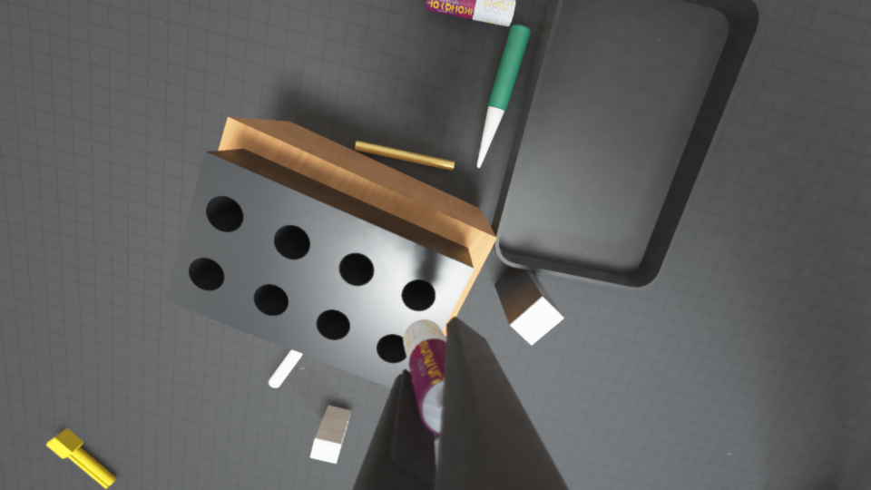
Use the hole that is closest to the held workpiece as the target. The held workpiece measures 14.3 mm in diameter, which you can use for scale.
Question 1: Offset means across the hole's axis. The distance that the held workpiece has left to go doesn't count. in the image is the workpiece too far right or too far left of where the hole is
too far right
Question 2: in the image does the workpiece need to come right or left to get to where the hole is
left
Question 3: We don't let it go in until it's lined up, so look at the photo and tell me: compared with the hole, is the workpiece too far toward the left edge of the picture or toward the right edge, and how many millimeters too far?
Toward the right edge, 3.4 mm
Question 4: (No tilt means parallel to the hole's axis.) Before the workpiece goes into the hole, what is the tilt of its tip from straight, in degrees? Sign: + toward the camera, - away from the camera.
-13°
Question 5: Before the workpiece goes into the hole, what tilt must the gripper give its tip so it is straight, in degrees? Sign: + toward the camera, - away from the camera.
+13°
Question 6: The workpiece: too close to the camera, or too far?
Too far
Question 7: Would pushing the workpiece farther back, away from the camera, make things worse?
Yes
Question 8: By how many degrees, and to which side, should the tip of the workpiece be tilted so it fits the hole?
8° to the right
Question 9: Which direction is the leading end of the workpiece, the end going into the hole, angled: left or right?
left
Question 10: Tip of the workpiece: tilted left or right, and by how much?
Left by 8°
